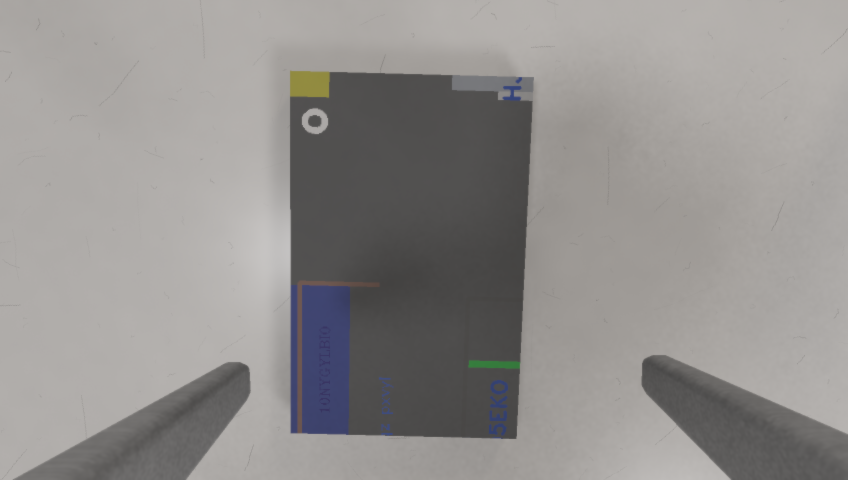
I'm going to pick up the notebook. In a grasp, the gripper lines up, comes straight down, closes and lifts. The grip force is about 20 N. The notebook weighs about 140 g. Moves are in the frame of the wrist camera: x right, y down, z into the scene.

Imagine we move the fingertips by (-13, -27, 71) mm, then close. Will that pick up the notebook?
Yes
